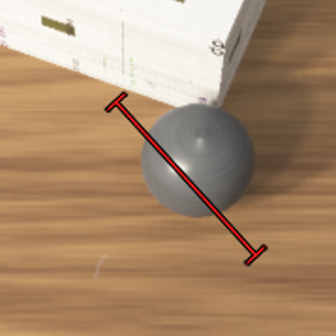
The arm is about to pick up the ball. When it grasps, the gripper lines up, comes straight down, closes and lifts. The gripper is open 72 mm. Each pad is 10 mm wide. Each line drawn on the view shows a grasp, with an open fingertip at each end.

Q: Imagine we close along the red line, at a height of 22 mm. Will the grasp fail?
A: No.
